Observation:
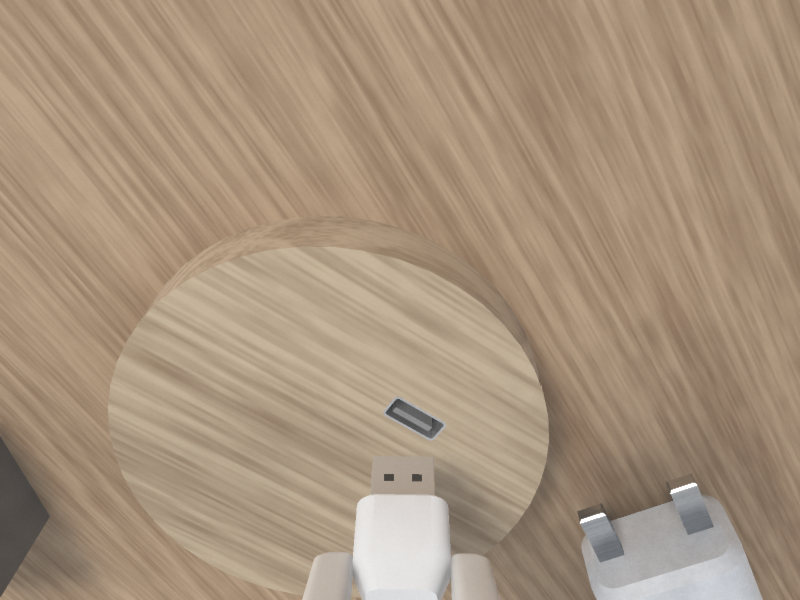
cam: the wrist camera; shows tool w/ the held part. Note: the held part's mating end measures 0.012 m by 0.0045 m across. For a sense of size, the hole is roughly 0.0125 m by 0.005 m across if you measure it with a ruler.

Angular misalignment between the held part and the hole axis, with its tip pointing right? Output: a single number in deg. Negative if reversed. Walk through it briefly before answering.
Tip at (403, 463)
20 mm back along its center line: (402, 548)
If it were straight, that would be at (401, 540)
The difference has a component of 1.0 px right
At about 5.74 px/mm, that's 1.0 / 5.74 = 0.2 mm
Its tail end leans asin(0.2 / 20) = 1° that way, so its tip points left
Answer: -1

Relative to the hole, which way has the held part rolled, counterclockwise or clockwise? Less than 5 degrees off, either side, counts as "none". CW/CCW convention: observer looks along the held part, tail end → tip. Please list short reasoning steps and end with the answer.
Across its tip, its midline runs from (372, 463) to (433, 464)
Matched to the hole, that would run from (377, 451) to (428, 475)
So it's rolled about 34° counterclockwise
Answer: counterclockwise

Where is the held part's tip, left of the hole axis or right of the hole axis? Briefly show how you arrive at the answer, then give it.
Tip at (403, 463), hole at (414, 418)
Gap along the axis ≈ 16.2 mm
Pushed straight in, it lands at (404, 413)
Its miss has a component of 10.2 px left
Scale that way ≈ 4.6 px/mm
Offset = 10.2 / 4.6 = 2.2 mm
Answer: left

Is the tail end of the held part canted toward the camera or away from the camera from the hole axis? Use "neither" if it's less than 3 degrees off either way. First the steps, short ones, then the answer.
If it were straight, the held part would be seen about 41° from end-on
It's seen about 47° from end-on
Its tail end leans 47 - 41 = 6° away from the camera, so its tip points toward the camera
Answer: away

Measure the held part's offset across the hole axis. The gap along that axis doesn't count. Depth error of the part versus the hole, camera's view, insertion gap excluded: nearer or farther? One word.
nearer

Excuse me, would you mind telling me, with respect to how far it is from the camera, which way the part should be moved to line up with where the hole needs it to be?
Farther from the camera

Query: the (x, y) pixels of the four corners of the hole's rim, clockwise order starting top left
(397, 397), (444, 424), (431, 439), (384, 413)

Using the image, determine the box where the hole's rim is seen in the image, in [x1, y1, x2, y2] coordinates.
[384, 397, 444, 439]

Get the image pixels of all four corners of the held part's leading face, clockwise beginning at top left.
(372, 455), (433, 455), (433, 471), (373, 471)

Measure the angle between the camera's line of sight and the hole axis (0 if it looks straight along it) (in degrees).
37

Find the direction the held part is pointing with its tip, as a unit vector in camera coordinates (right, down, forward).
[0.01, -0.56, 0.83]
